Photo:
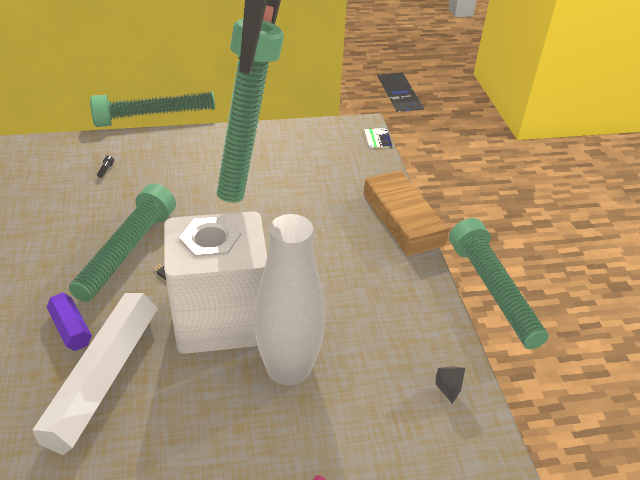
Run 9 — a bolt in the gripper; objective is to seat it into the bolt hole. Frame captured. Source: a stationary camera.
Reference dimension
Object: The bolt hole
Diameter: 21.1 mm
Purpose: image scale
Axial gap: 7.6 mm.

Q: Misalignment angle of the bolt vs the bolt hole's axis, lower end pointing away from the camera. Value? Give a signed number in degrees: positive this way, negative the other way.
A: -6.7
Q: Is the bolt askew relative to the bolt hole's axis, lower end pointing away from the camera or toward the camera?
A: Toward
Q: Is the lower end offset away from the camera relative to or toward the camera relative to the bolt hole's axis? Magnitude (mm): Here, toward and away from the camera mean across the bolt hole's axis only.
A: Away, 31.1 mm
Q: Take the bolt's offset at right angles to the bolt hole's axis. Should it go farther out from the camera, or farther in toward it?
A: Farther in toward the camera, 31.1 mm.
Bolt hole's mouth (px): (210, 234)
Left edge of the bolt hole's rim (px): (194, 236)
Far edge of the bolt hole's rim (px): (209, 224)
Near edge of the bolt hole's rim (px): (210, 245)
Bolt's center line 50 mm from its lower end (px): (241, 131)
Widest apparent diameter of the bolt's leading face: 26 px
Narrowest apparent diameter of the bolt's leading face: 13 px
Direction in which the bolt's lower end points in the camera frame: [-0.22, 0.81, 0.55]
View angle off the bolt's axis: 58.8 degrees
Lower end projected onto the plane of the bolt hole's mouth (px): (230, 204)
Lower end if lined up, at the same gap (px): (209, 226)
